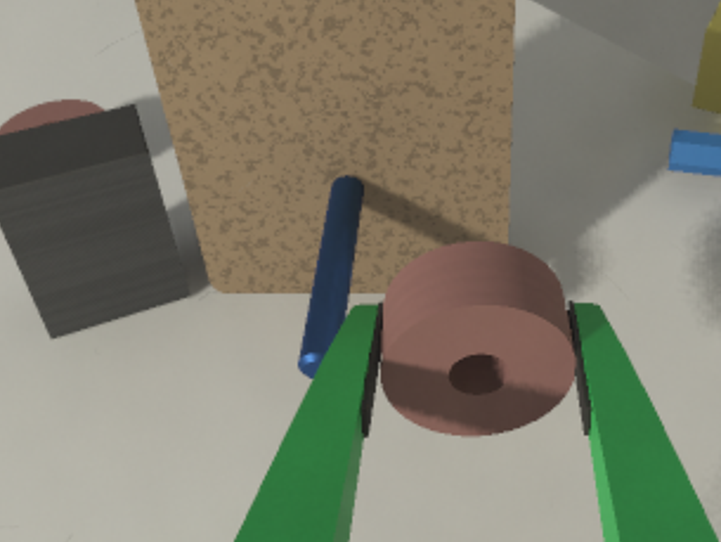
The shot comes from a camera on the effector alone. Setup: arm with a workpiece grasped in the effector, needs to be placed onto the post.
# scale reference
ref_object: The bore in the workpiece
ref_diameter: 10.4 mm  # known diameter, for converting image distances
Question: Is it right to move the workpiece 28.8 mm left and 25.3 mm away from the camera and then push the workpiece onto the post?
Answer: Not yet. Tilt the workpiece's rear end 2.7° left and 3.1° away from the camera, pivoting on its leading end. Then make that move, and guide it straight on.
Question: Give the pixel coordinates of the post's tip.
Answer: (317,370)
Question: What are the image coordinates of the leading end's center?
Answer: (474,308)
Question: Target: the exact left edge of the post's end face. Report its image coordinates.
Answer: (302,369)
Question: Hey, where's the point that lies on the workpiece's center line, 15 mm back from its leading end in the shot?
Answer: (478,371)
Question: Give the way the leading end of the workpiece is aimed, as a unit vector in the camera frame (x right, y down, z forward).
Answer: [-0.07, -0.59, 0.81]
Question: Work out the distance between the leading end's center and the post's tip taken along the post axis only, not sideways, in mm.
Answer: 3.0 mm
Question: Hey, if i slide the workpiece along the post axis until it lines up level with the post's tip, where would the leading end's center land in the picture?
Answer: (474,296)
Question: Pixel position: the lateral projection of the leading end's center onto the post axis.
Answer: (315,383)
